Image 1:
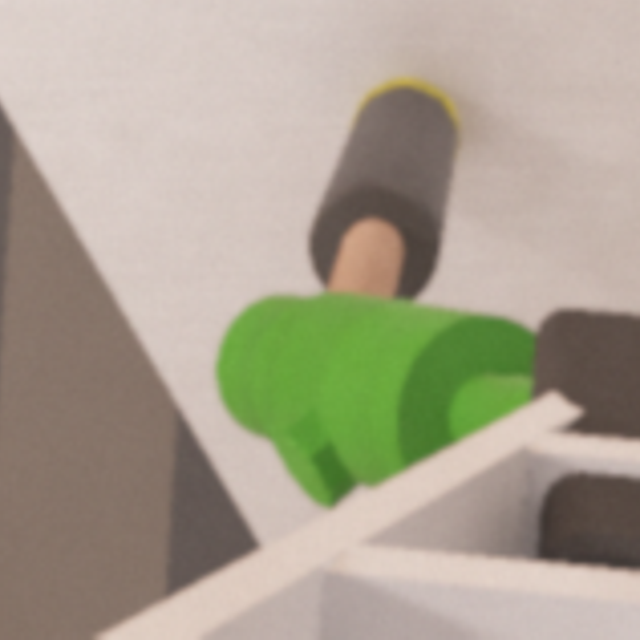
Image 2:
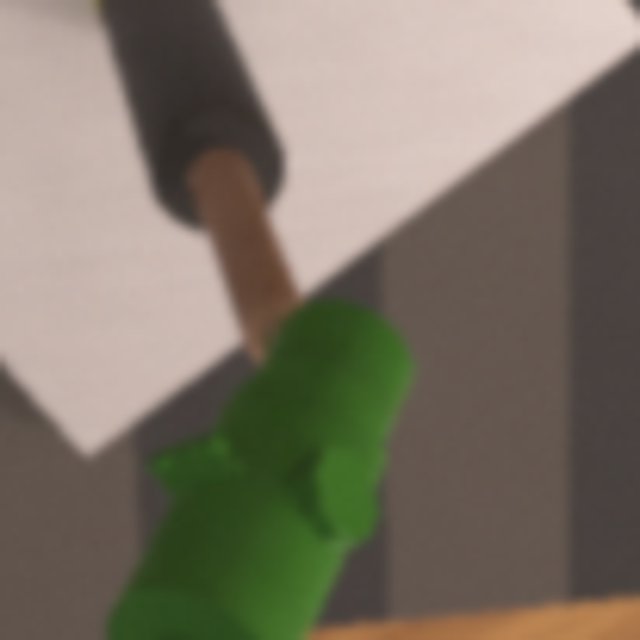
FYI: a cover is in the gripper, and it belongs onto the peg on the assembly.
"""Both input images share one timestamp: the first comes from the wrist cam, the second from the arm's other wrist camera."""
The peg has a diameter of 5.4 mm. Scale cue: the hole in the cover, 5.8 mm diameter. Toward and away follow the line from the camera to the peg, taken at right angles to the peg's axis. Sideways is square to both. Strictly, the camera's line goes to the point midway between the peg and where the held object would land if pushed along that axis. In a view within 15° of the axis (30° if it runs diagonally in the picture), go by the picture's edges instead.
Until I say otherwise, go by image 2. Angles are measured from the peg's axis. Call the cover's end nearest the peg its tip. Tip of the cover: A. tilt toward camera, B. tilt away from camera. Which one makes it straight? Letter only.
B
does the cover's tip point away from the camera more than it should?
no
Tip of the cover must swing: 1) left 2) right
1
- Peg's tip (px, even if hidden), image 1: (341, 361)
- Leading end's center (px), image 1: (278, 365)
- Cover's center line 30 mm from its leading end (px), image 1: (473, 414)
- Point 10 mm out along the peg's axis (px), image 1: (329, 407)
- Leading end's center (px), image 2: (346, 352)
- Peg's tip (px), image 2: (280, 339)
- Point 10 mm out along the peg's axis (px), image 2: (303, 402)
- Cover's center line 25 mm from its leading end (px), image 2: (226, 590)
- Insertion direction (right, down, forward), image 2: [-0.09, -0.27, 0.96]
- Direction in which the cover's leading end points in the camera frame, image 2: [0.39, -0.47, 0.79]
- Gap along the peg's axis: 2.7 mm
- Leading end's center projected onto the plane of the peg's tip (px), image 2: (339, 336)
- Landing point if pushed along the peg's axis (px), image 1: (283, 354)
